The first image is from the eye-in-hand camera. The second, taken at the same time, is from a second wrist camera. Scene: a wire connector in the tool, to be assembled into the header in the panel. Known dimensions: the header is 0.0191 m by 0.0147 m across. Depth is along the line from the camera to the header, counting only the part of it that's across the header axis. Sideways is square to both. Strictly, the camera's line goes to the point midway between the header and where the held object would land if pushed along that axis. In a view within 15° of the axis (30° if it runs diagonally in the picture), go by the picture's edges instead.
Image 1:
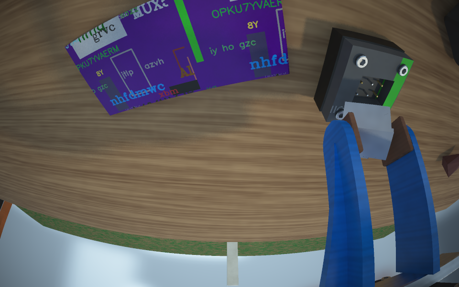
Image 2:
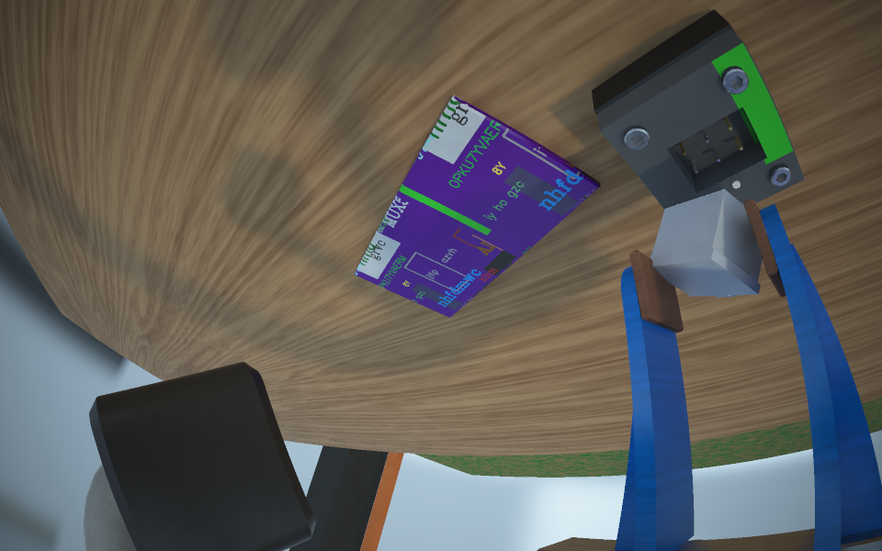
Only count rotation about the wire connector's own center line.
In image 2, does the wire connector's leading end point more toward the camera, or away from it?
Away

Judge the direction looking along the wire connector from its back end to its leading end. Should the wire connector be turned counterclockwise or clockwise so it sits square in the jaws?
Clockwise
